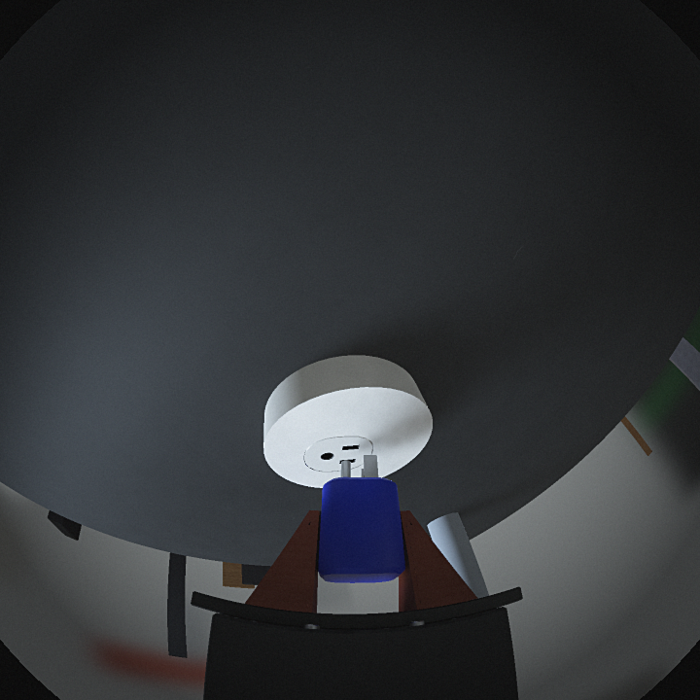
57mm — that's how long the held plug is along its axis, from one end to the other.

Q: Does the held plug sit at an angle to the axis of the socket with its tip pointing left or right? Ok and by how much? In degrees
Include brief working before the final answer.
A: Tip at (358, 462)
50 mm back along its center line: (360, 563)
If it were straight, that would be at (383, 560)
The difference has a component of 22.9 px left
At about 2.53 px/mm, that's 22.9 / 2.53 = 9.1 mm
Its rear end leans asin(9.1 / 50) = 10° that way, so its tip points right
Answer: Right, 10°
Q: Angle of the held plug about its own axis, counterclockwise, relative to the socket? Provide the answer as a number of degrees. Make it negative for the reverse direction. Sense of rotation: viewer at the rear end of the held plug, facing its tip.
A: 4
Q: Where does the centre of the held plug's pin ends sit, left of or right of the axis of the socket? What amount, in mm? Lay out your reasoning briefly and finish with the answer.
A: Tip at (358, 462), socket at (339, 455)
Gap along the axis ≈ 6.2 mm
Pushed straight in, it lands at (355, 452)
Its miss has a component of 17.1 px right
Scale that way ≈ 2.01 px/mm
Offset = 17.1 / 2.01 = 8.5 mm
Answer: Right, 8.5 mm
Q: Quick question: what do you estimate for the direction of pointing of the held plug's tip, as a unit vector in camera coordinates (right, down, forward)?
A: [0.00, -0.58, 0.81]
